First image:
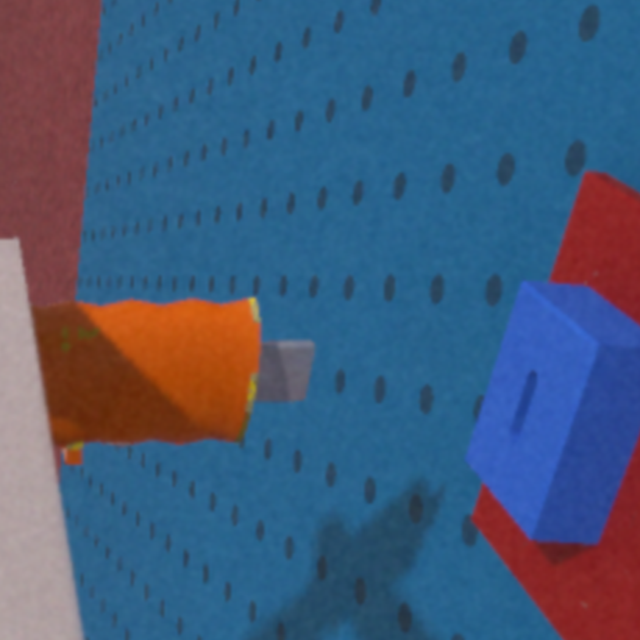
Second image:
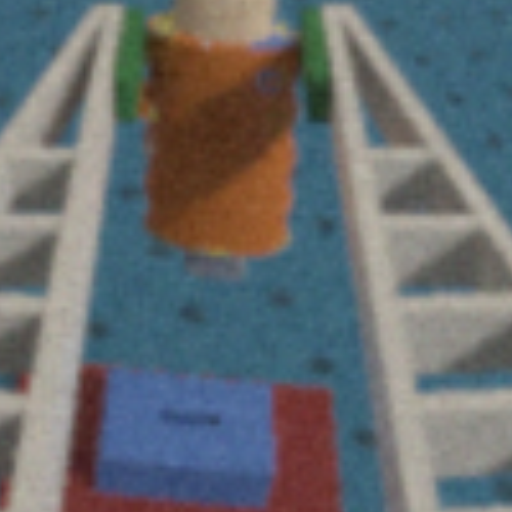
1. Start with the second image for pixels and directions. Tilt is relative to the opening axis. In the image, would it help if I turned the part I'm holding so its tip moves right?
No
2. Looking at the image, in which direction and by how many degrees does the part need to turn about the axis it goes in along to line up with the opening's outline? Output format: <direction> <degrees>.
counterclockwise 9
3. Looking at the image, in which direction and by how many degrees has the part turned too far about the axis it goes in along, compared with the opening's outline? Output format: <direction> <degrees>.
clockwise 9
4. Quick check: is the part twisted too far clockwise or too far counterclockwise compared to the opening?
clockwise
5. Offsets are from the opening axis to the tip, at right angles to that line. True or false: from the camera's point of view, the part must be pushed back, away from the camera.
False
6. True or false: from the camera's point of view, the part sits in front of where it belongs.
False
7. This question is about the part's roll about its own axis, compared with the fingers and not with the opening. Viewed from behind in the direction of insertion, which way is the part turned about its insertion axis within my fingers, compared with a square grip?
Clockwise
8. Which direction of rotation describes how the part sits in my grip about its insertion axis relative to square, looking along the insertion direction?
Clockwise
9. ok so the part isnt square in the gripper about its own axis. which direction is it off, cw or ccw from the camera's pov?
cw
